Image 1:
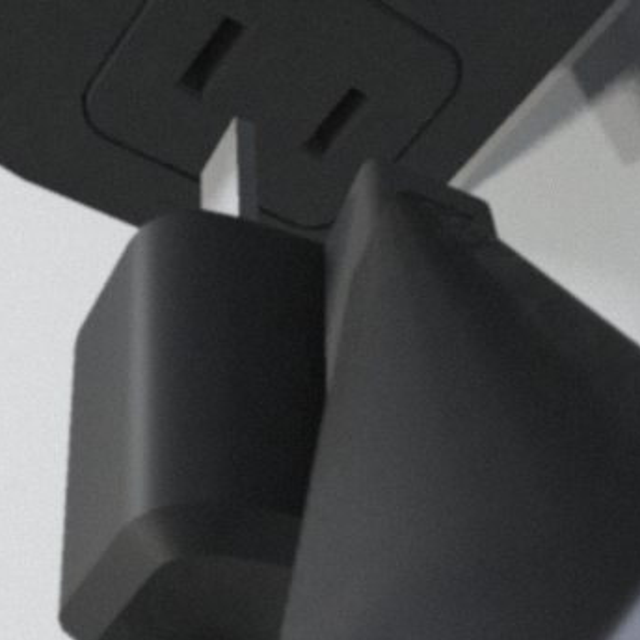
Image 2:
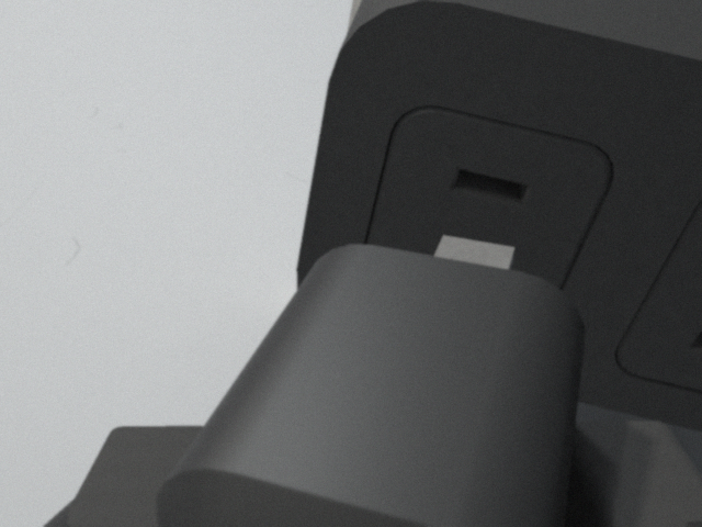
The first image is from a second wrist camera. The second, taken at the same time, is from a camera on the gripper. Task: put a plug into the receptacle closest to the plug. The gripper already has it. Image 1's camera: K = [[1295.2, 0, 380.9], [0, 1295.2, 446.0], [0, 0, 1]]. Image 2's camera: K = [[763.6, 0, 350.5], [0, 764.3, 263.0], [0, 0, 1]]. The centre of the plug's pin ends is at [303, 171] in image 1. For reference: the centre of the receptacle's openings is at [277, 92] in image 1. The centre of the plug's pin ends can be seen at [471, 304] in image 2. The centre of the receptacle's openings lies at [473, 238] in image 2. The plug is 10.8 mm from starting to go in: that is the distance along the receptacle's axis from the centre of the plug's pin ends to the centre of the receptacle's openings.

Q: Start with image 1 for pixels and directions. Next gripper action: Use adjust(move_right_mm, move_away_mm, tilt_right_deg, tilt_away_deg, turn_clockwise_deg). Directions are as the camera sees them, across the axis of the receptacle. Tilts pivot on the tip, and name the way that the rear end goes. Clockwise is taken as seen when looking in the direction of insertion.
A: adjust(-0.1, 0.2, 9, -4, 11)
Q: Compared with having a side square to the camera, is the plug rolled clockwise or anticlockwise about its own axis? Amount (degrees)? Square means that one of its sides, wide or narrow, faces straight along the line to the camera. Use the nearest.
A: 29° clockwise
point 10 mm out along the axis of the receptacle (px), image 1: [301, 168]
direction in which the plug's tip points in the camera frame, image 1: [-0.08, -0.83, 0.55]
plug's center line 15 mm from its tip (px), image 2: [435, 412]
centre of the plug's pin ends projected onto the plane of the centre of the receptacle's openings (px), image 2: [475, 238]
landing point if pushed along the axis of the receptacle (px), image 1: [278, 89]
